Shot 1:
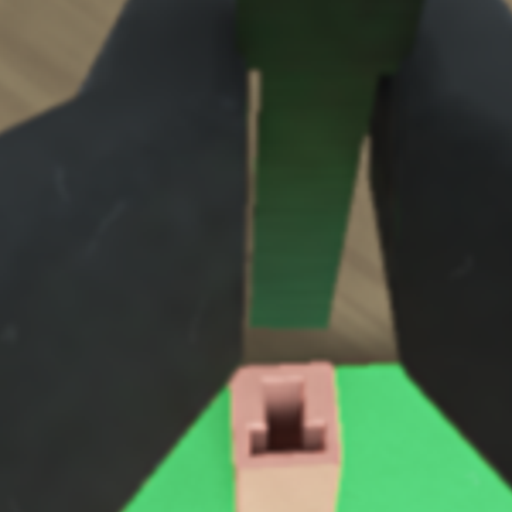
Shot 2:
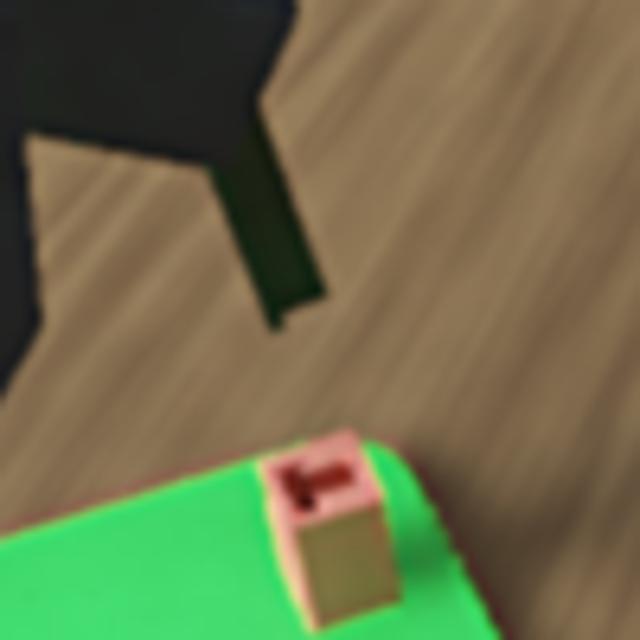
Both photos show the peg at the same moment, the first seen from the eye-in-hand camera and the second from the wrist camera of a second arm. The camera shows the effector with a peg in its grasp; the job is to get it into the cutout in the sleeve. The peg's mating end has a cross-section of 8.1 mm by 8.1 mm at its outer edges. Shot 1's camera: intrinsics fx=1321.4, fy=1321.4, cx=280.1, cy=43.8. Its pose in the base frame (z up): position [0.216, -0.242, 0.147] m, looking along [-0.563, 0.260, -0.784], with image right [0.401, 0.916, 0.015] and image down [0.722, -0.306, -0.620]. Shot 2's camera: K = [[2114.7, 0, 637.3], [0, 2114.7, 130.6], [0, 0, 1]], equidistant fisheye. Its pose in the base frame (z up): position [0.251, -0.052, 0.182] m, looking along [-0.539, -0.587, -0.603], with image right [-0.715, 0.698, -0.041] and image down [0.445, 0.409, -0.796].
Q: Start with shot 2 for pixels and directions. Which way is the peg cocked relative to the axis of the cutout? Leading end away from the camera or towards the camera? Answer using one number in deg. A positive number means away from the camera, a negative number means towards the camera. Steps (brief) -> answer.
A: If it were straight, the peg would be seen about 49° from end-on
It's seen about 48° from end-on
Its rear end leans 49 - 48 = 1° towards the camera, so its leading end points away from the camera
Answer: 1

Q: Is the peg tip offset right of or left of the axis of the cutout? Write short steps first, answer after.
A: Leading end at (294, 299), cutout at (320, 479)
Gap along the axis ≈ 29.4 mm
Pushed straight in, it lands at (329, 475)
Its miss has a component of 9.5 px right
Scale that way ≈ 8.0 px/mm
Offset = 9.5 / 8.0 = 1.2 mm
Answer: right

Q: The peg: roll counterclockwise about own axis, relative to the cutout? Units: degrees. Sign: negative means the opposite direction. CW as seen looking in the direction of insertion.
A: -4

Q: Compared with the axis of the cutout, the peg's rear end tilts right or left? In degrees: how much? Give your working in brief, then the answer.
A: Leading end at (294, 299)
20 mm back along its center line: (246, 172)
If it were straight, that would be at (269, 163)
The difference has a component of 23.9 px left
At about 9.1 px/mm, that's 23.9 / 9.1 = 2.6 mm
Its rear end leans asin(2.6 / 20) = 7° that way, so its leading end points right
Answer: left, 7 deg
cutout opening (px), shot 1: (285, 415)
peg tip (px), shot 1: (288, 291)
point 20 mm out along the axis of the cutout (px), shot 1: (288, 341)
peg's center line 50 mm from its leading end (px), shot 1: (315, 47)
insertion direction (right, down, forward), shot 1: [-0.02, 0.62, 0.78]
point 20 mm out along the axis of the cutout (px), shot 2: (296, 362)
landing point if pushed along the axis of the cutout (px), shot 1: (283, 405)

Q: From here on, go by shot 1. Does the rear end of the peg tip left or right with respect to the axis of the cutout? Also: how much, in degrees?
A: right, 1 deg
